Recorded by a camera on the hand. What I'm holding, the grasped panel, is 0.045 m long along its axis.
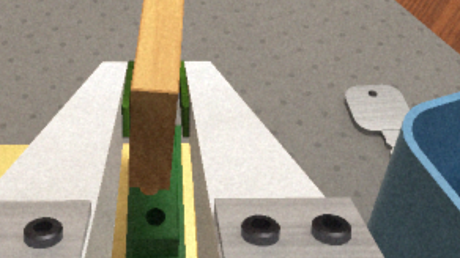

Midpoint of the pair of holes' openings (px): (155, 167)
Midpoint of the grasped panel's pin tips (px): (154, 139)
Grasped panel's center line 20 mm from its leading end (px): (157, 91)
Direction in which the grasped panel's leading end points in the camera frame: [-0.05, 0.79, 0.62]
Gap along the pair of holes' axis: 13.4 mm
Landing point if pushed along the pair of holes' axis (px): (154, 167)
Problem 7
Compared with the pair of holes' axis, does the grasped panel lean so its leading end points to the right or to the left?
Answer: Left
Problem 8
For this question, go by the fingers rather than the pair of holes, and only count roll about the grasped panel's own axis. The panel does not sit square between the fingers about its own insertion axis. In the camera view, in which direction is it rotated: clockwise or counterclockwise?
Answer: Clockwise
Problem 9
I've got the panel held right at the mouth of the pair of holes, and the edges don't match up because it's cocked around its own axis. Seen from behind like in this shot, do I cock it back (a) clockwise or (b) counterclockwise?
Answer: b
